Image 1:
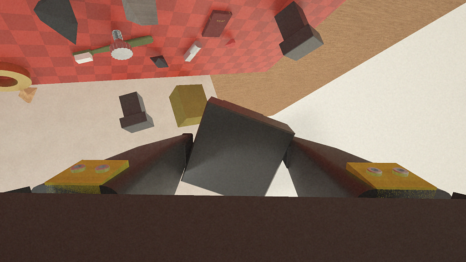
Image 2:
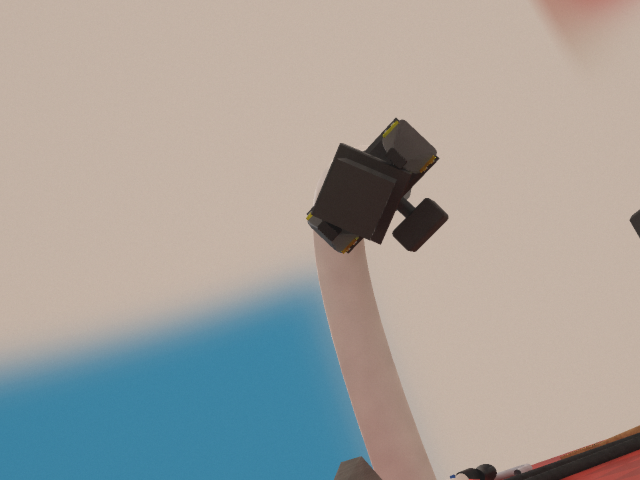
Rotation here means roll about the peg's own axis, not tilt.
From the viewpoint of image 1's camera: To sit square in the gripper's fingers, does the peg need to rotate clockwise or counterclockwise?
Counterclockwise
